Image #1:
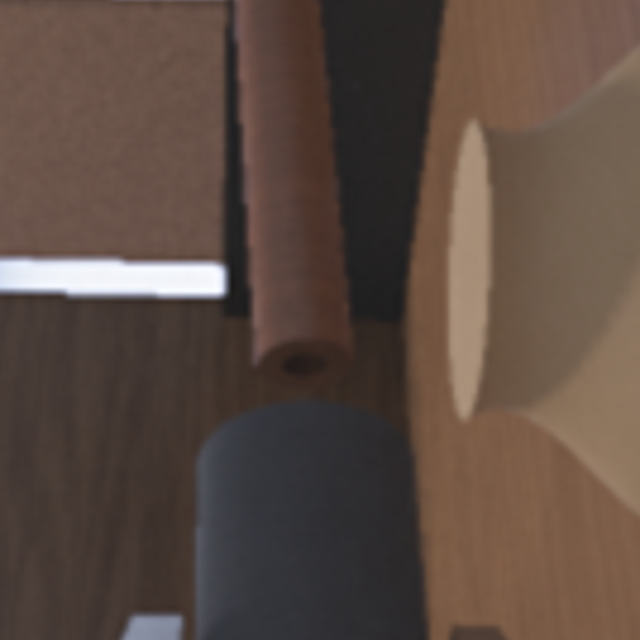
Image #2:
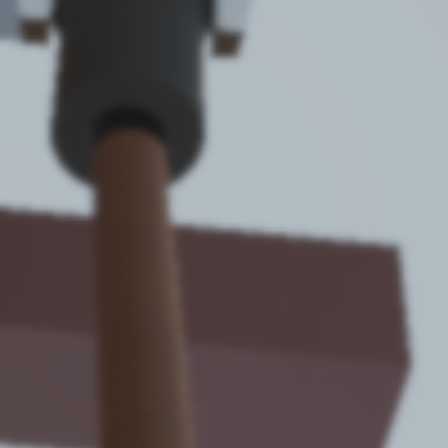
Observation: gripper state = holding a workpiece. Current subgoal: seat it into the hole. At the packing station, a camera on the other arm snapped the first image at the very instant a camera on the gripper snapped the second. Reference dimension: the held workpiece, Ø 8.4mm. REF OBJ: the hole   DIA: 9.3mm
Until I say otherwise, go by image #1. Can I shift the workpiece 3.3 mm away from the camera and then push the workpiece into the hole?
No. Tilt the workpiece's rear end 2° right and 7° away from the camera, pivoting on its tip. Then make that move, and push it straight in.

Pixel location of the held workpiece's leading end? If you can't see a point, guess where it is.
(304, 364)

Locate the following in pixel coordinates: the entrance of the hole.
(306, 466)

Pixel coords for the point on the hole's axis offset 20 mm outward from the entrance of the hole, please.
(301, 293)

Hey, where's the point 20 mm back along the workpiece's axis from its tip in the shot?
(290, 186)

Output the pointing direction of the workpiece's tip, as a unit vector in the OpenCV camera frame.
[0.02, 0.83, -0.55]

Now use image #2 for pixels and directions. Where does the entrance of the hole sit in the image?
(127, 137)

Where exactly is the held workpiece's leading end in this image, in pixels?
(128, 161)

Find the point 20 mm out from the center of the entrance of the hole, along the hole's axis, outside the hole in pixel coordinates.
(122, 250)

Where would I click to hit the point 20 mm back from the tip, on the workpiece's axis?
(134, 266)

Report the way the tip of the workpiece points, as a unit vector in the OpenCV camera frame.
[0.01, -0.59, 0.81]

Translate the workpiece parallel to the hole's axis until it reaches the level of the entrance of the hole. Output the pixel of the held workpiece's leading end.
(130, 114)

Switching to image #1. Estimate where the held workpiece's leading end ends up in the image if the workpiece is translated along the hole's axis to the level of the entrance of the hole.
(307, 444)
